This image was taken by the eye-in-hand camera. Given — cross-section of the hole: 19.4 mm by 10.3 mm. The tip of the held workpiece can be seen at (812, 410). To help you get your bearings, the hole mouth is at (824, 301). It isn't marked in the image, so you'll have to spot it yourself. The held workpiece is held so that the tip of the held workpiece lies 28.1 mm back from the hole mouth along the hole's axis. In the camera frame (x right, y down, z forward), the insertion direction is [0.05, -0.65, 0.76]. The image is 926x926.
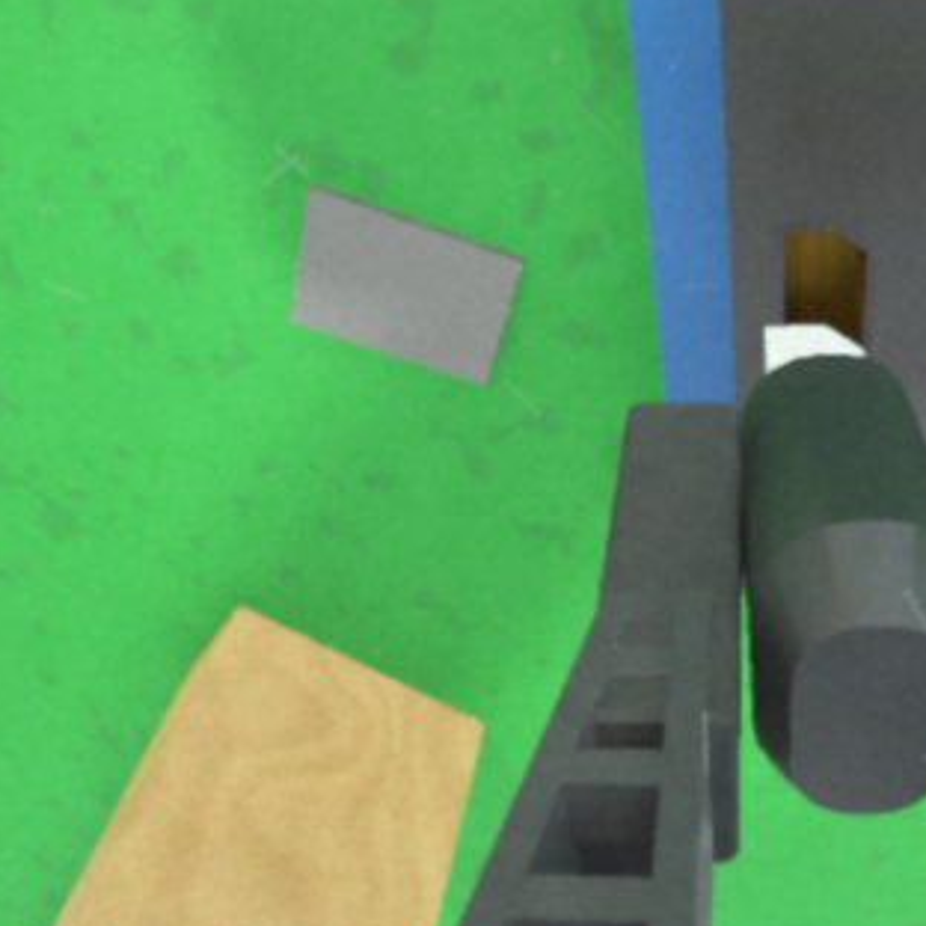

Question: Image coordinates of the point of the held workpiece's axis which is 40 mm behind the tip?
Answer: (860, 669)
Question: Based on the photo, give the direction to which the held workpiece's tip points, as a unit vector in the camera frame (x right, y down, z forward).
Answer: [0.02, -0.52, 0.85]
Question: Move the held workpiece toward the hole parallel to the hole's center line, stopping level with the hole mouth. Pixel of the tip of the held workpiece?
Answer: (802, 277)
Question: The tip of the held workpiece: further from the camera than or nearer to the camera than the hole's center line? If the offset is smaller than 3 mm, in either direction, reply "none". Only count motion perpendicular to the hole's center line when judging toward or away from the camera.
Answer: nearer
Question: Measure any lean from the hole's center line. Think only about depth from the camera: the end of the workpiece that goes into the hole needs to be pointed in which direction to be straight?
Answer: Toward the camera
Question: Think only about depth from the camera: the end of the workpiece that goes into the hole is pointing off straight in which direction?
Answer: Away from the camera
